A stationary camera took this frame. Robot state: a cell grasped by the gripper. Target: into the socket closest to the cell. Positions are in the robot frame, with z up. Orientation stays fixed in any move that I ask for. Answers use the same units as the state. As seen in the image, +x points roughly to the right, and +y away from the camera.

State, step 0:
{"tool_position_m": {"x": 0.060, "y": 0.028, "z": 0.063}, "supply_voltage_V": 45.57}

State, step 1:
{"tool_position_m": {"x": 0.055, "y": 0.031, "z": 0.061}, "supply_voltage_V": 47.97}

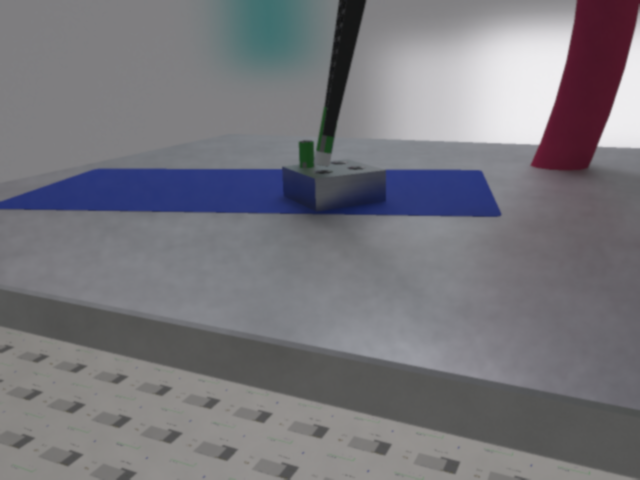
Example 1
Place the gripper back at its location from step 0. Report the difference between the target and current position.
{"x": 0.005, "y": -0.003, "z": 0.002}

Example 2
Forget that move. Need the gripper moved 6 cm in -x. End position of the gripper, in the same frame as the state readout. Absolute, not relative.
{"x": -0.005, "y": 0.031, "z": 0.061}
